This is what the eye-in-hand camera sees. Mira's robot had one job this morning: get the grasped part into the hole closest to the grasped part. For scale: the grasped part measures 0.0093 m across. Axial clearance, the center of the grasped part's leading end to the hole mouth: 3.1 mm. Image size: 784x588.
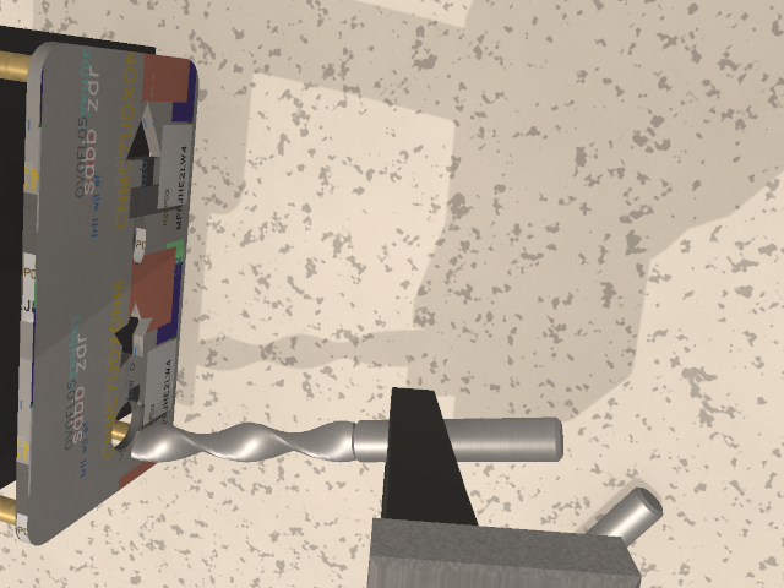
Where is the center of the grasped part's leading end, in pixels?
(140, 443)
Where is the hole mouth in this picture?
(128, 425)
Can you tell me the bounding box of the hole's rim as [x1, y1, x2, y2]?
[113, 401, 142, 450]
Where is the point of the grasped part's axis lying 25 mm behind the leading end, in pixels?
(233, 442)
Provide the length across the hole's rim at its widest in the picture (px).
51
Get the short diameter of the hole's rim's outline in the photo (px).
25
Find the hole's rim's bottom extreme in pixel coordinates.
(119, 450)
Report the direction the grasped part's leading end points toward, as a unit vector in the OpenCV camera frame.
[-0.96, 0.06, 0.28]
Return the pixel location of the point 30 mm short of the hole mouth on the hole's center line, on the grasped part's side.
(240, 455)
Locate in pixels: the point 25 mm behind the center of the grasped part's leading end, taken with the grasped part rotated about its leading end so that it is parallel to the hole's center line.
(233, 468)
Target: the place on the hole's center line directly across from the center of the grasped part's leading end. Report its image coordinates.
(139, 428)
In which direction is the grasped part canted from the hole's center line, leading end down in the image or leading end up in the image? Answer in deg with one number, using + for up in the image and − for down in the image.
-13
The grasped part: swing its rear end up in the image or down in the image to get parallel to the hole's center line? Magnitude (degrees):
13° down
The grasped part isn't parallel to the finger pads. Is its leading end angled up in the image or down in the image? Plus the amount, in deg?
11° down
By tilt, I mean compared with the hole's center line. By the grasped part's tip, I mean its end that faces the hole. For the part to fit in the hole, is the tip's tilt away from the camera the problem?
Yes
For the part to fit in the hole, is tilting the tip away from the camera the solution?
No
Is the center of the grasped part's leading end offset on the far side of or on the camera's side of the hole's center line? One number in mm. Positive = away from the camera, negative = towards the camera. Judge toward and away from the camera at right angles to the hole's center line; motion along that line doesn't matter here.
2.6
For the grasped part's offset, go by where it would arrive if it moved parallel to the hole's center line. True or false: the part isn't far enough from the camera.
False
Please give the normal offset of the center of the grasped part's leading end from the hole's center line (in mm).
4.1
